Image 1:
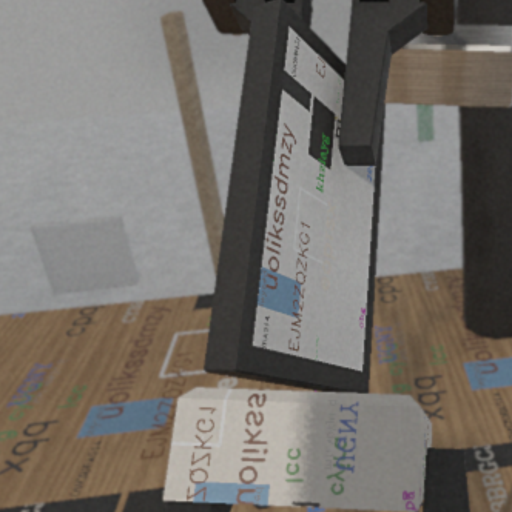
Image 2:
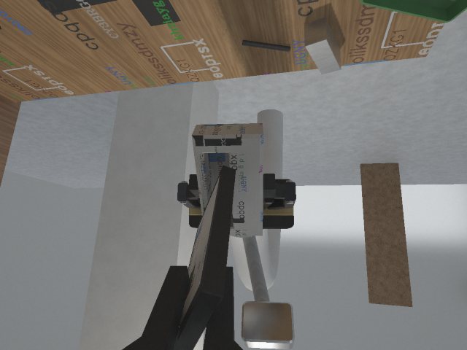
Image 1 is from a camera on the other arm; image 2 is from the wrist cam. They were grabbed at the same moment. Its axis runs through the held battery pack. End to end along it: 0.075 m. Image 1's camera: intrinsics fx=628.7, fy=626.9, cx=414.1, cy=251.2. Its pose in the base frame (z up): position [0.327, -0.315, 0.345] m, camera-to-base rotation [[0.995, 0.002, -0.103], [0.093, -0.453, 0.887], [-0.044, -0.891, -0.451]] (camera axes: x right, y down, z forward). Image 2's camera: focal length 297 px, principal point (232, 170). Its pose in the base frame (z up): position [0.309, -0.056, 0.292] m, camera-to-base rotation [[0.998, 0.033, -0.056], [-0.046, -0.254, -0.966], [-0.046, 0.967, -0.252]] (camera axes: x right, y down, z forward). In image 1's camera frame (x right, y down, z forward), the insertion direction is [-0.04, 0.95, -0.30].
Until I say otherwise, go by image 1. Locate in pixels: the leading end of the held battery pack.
(297, 385)
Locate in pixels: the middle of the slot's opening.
(306, 403)
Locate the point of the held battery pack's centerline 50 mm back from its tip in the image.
(318, 157)
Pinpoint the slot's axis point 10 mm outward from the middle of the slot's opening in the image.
(310, 353)
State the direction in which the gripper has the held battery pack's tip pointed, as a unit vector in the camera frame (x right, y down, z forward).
[-0.04, 0.95, -0.30]
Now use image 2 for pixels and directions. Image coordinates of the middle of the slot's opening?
(219, 193)
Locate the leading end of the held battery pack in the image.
(215, 199)
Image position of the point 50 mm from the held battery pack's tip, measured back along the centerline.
(202, 272)
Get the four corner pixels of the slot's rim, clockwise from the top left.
(203, 153), (228, 153), (233, 227), (211, 227)
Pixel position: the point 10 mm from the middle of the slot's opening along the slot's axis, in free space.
(217, 204)
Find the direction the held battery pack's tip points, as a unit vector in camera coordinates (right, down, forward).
[0.06, -0.51, 0.86]
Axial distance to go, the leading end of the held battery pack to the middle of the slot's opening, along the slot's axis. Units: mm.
3.4 mm
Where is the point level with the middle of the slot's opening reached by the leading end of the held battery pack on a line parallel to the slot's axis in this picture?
(216, 195)
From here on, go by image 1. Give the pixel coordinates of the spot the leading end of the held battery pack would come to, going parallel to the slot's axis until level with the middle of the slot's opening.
(295, 402)
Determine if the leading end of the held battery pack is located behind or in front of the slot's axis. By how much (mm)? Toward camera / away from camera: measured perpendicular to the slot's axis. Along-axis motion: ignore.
In front, 0.9 mm
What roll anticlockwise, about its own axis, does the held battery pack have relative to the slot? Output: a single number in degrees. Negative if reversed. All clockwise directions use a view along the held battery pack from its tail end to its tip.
-23
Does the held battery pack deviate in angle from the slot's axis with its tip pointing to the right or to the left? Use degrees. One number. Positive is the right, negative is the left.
0
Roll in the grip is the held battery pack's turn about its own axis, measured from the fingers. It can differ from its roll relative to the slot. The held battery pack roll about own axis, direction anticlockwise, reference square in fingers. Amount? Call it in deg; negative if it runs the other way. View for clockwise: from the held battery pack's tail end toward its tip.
-23
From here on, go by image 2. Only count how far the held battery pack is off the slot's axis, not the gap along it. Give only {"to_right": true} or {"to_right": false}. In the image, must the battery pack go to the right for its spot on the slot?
{"to_right": true}
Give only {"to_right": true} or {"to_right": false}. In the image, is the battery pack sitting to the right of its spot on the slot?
{"to_right": false}
